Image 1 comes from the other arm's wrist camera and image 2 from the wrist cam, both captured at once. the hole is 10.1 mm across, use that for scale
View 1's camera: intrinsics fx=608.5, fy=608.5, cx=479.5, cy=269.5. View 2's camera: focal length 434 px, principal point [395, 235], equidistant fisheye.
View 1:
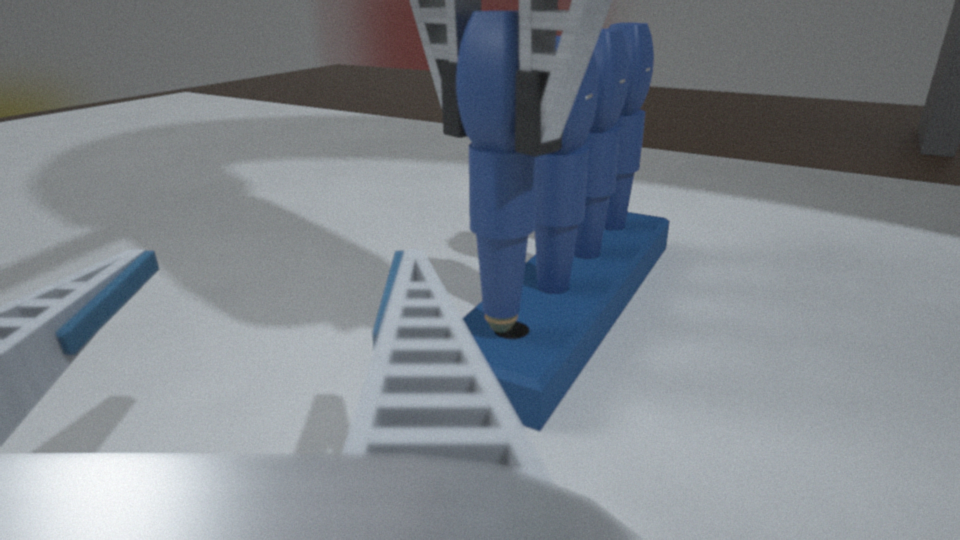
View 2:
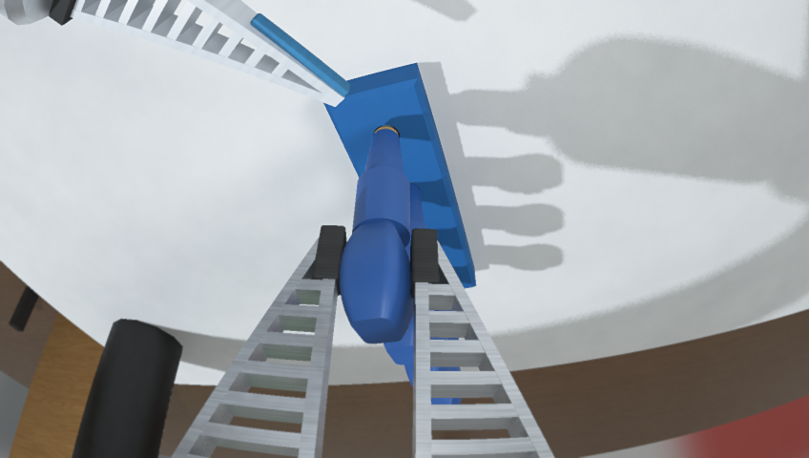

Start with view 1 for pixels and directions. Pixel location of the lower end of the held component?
[501, 327]

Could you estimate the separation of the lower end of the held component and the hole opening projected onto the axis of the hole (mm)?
2.7

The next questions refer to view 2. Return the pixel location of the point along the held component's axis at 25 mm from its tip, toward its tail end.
[383, 177]

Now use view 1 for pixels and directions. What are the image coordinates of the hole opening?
[511, 329]

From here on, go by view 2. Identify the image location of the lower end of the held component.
[386, 131]

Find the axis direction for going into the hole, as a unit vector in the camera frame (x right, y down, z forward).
[0.02, -0.76, 0.65]

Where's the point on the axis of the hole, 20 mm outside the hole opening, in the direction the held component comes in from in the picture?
[384, 170]

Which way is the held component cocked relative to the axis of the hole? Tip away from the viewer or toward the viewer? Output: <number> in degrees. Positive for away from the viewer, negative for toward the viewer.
-1

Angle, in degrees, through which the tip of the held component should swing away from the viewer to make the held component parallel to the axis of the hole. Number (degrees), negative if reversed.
1

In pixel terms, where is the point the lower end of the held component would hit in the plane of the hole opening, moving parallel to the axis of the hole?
[386, 126]

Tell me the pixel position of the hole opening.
[386, 136]

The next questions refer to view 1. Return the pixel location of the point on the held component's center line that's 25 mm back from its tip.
[502, 242]

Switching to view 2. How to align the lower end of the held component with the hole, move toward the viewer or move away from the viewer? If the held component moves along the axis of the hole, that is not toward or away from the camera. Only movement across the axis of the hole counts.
away

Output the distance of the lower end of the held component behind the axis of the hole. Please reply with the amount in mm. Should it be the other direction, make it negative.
-4.2

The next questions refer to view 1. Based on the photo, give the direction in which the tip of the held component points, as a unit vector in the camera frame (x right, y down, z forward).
[0.00, 0.91, 0.41]

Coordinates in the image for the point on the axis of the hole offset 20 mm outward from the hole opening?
[512, 265]

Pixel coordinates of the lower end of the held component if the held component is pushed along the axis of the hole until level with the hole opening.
[501, 335]
